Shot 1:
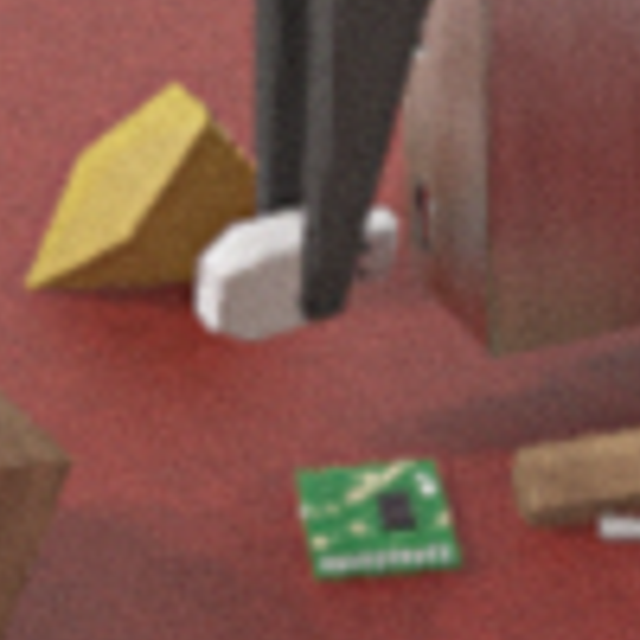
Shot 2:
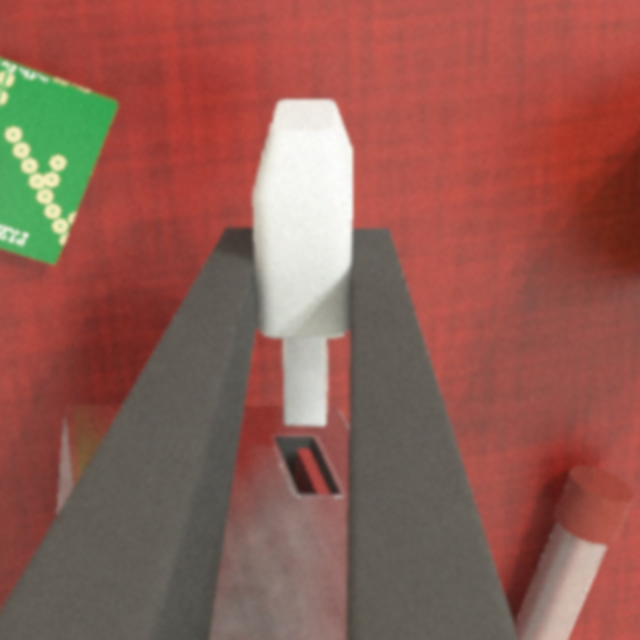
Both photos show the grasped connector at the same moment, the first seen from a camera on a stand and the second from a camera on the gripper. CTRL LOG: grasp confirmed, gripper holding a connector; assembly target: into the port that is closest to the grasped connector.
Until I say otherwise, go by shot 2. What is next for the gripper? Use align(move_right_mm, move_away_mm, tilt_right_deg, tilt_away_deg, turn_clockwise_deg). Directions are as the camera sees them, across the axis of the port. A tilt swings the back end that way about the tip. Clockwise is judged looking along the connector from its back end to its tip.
align(1.1, -3.3, 8, 3, -16)
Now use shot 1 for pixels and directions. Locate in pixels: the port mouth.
[423, 217]
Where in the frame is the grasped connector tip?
[388, 243]
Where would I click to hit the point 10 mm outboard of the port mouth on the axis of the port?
[367, 228]
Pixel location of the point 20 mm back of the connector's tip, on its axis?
[281, 273]
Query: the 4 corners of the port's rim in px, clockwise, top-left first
[416, 177], [428, 188], [430, 257], [418, 245]
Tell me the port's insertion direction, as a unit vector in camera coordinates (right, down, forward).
[0.86, -0.22, 0.46]
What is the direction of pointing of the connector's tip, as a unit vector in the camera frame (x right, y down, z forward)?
[0.77, -0.28, 0.57]
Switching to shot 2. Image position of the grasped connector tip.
[307, 399]
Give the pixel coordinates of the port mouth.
[306, 464]
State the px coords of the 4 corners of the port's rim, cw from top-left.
[273, 436], [314, 436], [342, 495], [298, 495]
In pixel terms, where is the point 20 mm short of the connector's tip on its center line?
[305, 234]
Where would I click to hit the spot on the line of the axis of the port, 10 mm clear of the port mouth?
[319, 385]
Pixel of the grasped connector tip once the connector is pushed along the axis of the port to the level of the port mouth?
[299, 448]
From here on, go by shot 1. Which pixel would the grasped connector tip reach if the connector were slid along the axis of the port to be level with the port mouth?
[424, 236]
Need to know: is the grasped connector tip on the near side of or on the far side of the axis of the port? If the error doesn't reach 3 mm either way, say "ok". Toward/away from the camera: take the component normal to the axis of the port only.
ok
